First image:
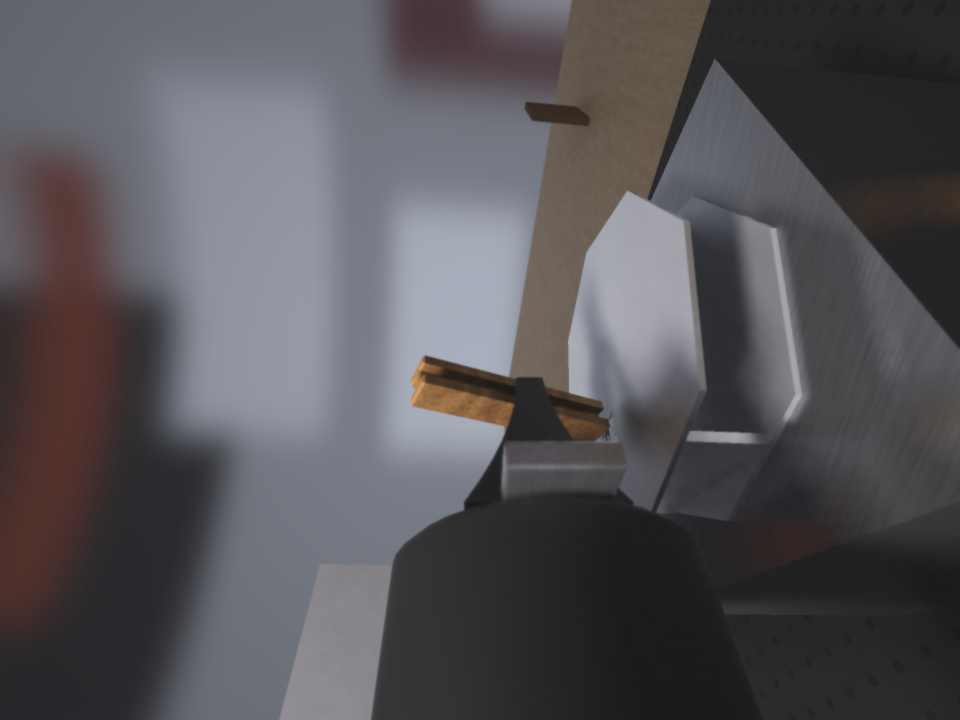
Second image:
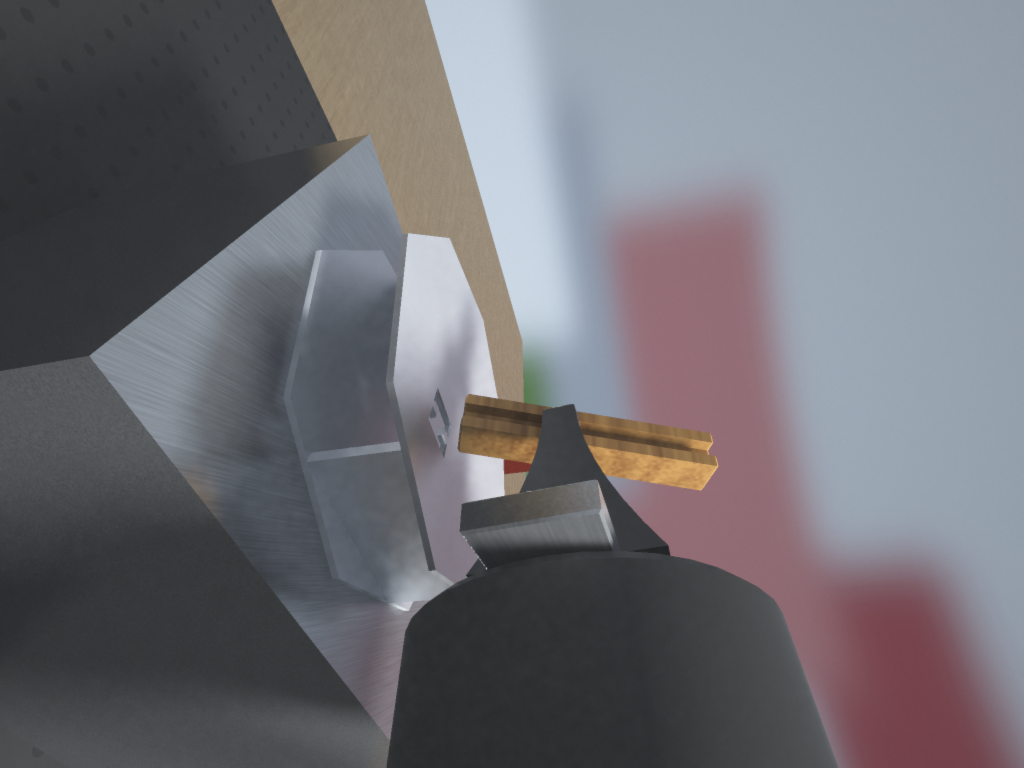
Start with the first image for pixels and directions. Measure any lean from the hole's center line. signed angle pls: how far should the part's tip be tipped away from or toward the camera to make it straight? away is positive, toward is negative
-19°
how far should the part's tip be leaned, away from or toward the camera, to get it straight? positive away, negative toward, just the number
-19°
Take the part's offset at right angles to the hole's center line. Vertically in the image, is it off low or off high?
High
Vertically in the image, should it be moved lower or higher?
Lower
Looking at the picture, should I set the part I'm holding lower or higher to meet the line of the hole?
lower
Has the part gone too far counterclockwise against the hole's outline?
Yes
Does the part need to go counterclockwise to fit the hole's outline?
No
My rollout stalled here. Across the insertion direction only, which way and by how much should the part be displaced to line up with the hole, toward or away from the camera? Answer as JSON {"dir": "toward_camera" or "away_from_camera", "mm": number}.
{"dir": "away_from_camera", "mm": 1.4}
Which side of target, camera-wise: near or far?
Near.
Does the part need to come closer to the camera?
No.
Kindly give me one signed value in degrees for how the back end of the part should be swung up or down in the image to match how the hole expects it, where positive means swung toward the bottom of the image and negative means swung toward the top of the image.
+9°
